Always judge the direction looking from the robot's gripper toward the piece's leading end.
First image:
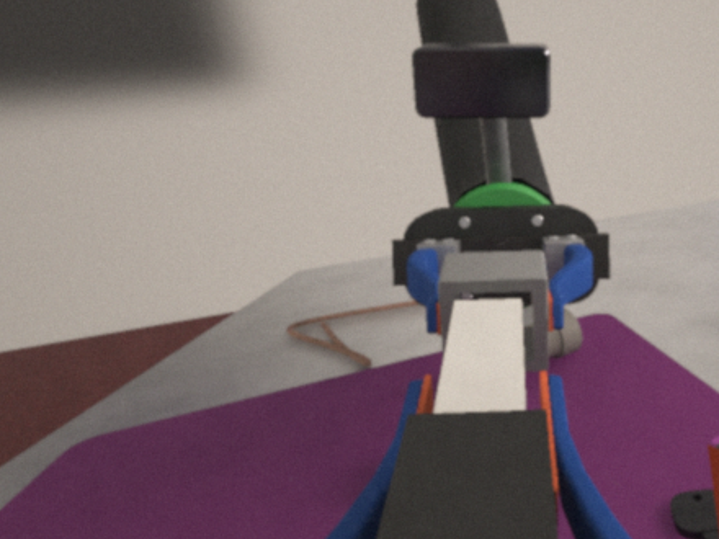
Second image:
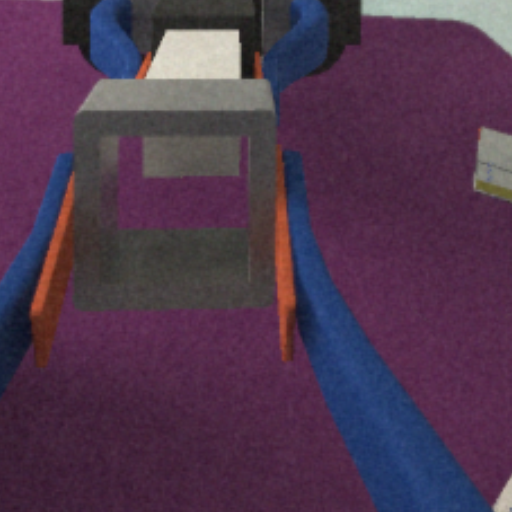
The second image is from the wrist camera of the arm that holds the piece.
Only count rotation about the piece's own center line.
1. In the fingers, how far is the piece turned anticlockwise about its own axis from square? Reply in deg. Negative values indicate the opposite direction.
0

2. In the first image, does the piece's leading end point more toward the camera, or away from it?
toward
